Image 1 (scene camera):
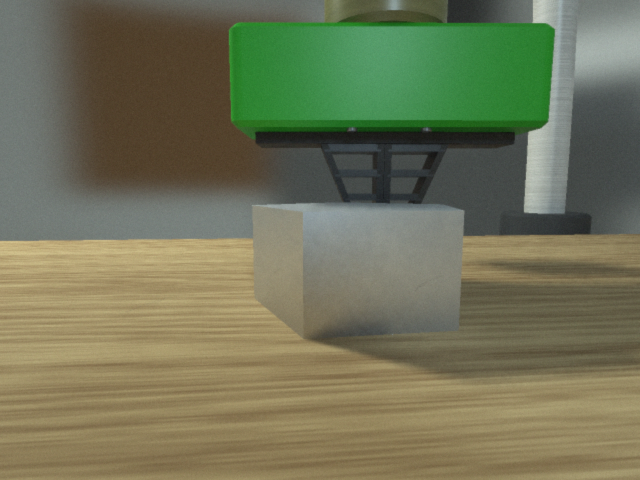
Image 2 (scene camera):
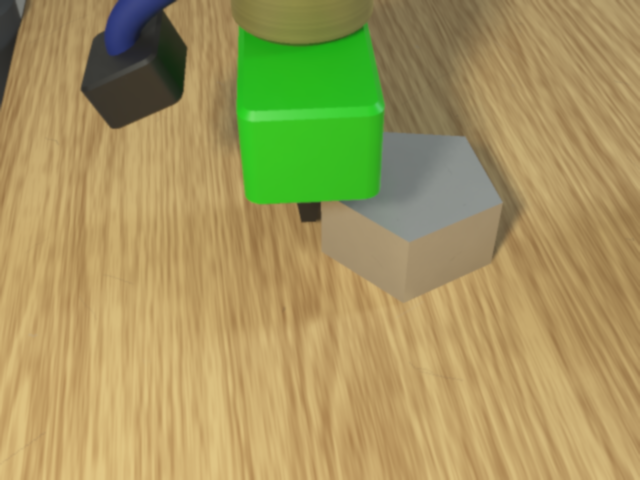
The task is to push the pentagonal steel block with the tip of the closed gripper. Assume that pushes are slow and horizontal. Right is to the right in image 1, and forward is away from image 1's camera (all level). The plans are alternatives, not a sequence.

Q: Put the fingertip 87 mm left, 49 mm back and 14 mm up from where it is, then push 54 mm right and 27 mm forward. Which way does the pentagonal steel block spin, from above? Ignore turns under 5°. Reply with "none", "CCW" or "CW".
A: CW

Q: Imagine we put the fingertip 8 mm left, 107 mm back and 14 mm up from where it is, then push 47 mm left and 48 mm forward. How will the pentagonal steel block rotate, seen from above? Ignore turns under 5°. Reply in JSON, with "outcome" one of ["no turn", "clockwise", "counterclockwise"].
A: {"outcome": "clockwise"}

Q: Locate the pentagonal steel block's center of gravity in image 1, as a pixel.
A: [357, 255]
